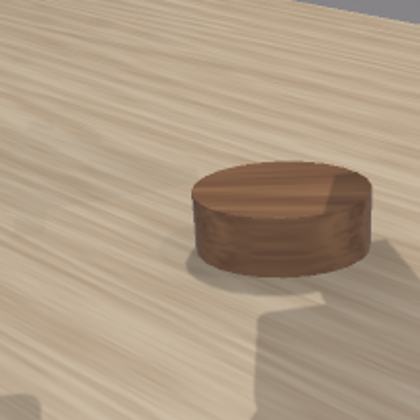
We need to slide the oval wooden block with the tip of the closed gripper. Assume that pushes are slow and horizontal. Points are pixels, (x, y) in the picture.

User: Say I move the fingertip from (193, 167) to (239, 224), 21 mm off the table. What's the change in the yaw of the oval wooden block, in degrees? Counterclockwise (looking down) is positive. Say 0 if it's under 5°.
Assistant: 45
